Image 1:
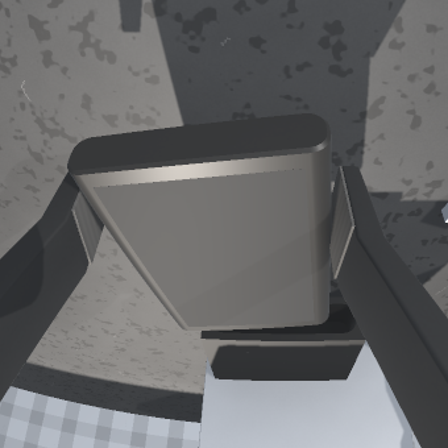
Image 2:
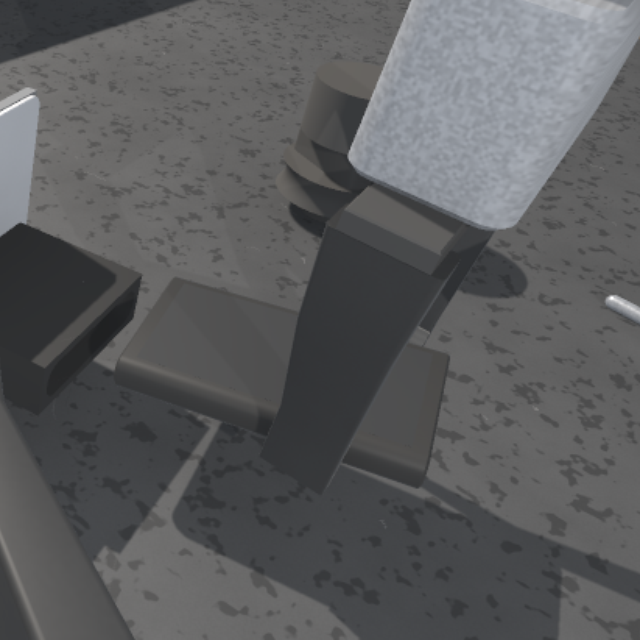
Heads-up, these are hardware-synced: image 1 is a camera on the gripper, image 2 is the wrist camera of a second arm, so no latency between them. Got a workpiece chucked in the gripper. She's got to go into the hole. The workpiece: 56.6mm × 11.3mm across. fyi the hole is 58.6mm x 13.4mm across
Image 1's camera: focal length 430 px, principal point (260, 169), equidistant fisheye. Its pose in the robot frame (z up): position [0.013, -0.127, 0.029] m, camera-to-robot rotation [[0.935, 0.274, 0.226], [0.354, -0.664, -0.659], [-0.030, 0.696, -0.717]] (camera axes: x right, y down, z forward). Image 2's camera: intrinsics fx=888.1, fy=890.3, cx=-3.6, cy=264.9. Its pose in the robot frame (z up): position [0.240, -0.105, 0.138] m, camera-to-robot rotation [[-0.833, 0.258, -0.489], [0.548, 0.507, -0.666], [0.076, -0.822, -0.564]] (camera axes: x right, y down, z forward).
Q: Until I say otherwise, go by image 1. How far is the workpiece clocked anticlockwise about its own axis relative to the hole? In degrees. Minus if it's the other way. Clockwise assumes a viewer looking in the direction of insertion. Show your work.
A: Across its tip, its midline runs from (180, 317) to (326, 310)
Matched to the hole, that would run from (181, 315) to (326, 312)
So it's rolled about 2° anticlockwise
Answer: 2
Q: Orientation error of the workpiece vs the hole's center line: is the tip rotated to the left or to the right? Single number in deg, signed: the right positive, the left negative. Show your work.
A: Tip at (252, 315)
50 mm back along its center line: (226, 246)
If it were straight, that would be at (245, 234)
The difference has a component of 19.0 px to the left
At about 3.63 px/mm, that's 19.0 / 3.63 = 5.2 mm
Its rear end leans asin(5.2 / 50) = 6° that way, so its tip points to the right
Answer: 6
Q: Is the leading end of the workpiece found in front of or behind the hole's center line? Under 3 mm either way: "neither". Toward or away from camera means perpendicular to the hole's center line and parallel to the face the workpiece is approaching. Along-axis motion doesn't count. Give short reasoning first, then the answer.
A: Image 1: tip at (252, 315), hole at (283, 318)
Image 2: tip at (145, 327), hole at (93, 340)
Let g be the gap along the axis, d the offset away from image 1's camera, and s the offset to the right in image 1
s ≈ -12.1 mm
In image 1 it looks 0.5 mm out along the axis: 0.44 g + 0.9 d + 0.07 s = 0.5
In image 2 it looks 13.8 mm out along the axis: 0.95 g + 0.21 d - 0.23 s = 13.8
Solving: g = 12.6 mm, d = -4.7 mm
Answer: in front
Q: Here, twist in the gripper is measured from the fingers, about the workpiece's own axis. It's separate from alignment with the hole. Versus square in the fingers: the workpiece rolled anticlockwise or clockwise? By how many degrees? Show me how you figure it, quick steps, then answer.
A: Across its tip, its midline runs from (180, 317) to (326, 310)
Square in the fingers, that would run from (180, 316) to (326, 311)
So it's rolled about 1° anticlockwise
Answer: anticlockwise, 1°
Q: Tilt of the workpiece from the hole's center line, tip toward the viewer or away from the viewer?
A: away
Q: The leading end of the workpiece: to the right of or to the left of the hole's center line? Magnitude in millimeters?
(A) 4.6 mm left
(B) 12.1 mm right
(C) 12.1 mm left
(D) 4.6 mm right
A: C
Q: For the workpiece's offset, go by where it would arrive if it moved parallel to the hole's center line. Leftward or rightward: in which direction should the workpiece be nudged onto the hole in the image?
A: Rightward
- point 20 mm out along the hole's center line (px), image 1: (285, 294)
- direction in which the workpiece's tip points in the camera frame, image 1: [0.13, 0.66, 0.74]
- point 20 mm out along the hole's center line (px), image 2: (146, 366)
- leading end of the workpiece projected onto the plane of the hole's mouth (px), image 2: (112, 312)
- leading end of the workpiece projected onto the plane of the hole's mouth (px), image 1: (253, 329)
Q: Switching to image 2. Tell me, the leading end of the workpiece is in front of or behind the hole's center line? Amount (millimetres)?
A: behind, 6.1 mm
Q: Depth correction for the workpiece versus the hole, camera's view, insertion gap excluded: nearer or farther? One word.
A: nearer
